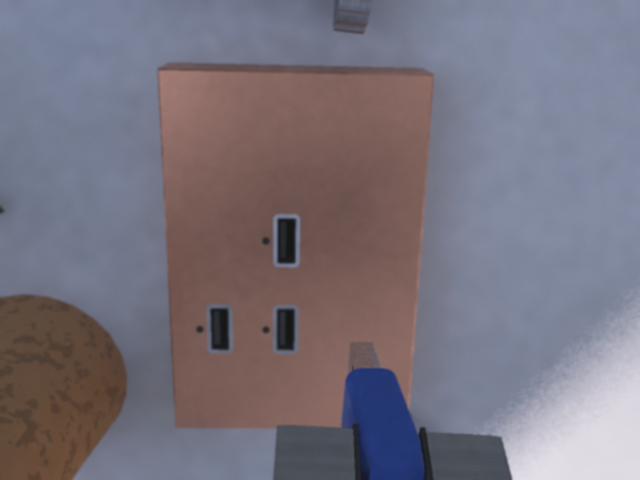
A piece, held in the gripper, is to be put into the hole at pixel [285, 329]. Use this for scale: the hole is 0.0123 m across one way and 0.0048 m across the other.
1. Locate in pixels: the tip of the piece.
(358, 368)
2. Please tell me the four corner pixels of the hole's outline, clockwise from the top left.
(276, 308), (295, 308), (294, 350), (276, 350)
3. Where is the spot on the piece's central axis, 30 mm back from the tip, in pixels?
(386, 464)
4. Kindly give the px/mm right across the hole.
3.8
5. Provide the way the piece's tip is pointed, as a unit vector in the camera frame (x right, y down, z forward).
[-0.09, -0.33, 0.94]
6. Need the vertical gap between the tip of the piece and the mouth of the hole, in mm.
44.1 mm
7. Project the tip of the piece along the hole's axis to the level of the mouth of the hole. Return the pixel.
(344, 283)
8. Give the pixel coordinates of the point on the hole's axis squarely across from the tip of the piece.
(282, 426)
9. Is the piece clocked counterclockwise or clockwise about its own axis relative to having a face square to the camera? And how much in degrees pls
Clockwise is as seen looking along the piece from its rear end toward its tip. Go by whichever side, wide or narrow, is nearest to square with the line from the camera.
Clockwise, 19°
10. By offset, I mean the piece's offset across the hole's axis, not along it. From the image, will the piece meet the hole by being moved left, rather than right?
Yes
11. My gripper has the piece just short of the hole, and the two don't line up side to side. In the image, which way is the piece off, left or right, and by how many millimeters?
Right, 16.1 mm
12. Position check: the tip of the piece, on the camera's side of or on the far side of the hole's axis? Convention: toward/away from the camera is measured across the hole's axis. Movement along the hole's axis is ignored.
Camera's side
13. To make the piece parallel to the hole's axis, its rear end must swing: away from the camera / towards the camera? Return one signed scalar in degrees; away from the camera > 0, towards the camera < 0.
-1
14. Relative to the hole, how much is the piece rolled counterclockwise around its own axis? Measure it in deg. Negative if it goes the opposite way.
-2
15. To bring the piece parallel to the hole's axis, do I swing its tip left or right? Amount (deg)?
Right, 3°
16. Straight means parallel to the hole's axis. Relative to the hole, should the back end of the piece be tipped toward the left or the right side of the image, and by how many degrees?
Toward the left side, 3 degrees
